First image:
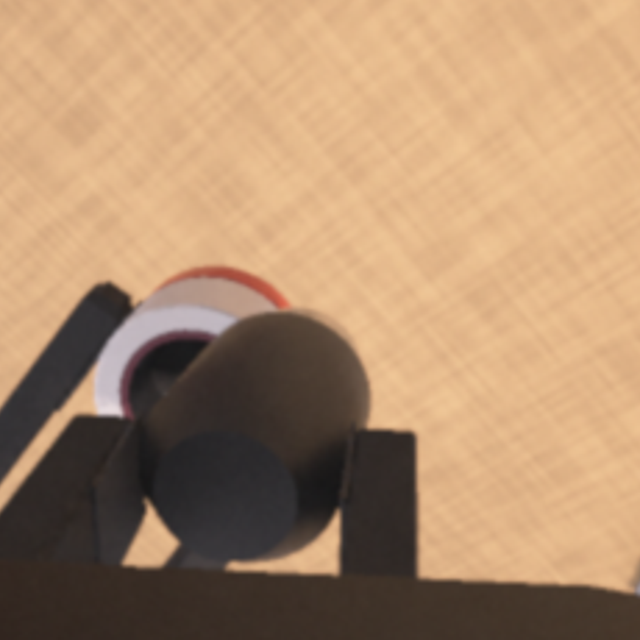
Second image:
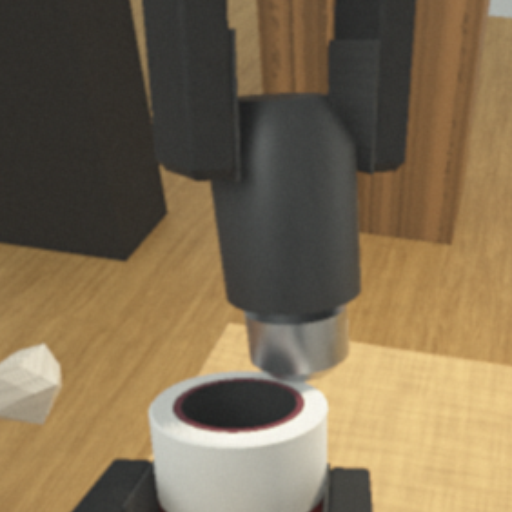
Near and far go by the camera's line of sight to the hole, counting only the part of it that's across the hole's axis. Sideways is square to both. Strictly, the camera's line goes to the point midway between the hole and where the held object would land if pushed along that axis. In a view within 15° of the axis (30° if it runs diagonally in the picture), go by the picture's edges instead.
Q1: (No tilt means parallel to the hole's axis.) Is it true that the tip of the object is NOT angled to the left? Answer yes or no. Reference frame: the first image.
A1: yes
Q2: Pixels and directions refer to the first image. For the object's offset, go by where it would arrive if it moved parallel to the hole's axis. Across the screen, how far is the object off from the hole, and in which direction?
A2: 12 mm to the right
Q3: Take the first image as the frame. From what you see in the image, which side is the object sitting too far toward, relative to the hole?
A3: The right
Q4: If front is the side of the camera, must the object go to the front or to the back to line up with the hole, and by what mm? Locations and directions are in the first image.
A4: To the back, 12 mm.
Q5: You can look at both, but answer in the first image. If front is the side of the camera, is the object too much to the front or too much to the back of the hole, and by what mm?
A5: Too much to the front, 12 mm.
